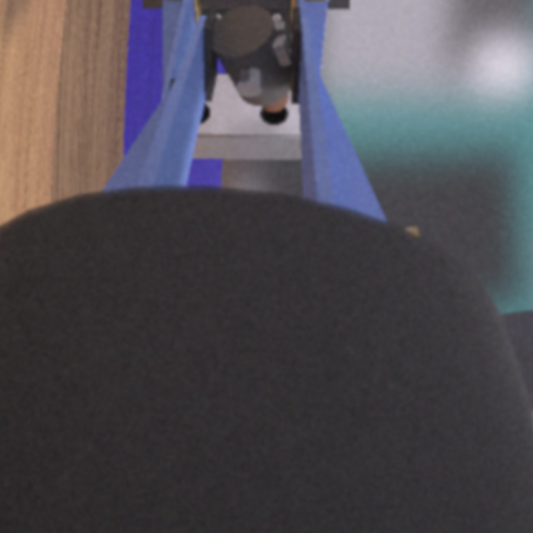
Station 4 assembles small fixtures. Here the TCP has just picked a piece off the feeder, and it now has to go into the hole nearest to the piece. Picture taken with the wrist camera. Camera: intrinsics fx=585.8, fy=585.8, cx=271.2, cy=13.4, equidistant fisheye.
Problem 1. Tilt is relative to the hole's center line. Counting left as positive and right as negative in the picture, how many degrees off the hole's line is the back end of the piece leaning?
17°
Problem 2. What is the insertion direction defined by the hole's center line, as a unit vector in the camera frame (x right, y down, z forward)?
[-0.02, 0.69, 0.72]
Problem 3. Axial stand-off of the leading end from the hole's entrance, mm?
13.9 mm
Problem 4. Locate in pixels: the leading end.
(275,100)
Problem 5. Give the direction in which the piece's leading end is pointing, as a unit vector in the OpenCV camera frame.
[0.28, 0.67, 0.68]
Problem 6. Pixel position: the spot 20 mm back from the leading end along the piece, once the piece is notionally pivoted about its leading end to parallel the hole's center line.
(276,62)
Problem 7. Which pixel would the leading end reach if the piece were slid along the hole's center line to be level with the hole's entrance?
(274,122)
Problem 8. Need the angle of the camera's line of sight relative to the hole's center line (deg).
34
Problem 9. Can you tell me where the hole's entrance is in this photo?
(274,113)
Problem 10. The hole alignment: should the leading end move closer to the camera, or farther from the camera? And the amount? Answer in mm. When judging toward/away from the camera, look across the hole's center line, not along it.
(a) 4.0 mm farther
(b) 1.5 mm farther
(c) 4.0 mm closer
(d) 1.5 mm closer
a
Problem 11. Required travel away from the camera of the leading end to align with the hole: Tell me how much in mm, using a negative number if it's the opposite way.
4.0
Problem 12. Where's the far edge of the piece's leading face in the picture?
(275,89)
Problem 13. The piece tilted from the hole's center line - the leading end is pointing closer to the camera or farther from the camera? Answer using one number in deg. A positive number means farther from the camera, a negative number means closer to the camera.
0
